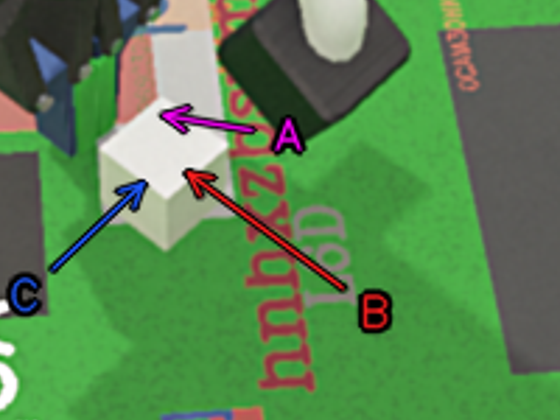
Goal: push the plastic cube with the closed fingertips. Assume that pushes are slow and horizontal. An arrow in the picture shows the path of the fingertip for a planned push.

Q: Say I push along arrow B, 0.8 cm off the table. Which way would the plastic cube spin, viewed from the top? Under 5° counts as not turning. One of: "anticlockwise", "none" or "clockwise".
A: anticlockwise

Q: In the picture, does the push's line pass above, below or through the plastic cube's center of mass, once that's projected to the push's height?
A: Above it

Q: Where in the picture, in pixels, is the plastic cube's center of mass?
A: (163, 173)
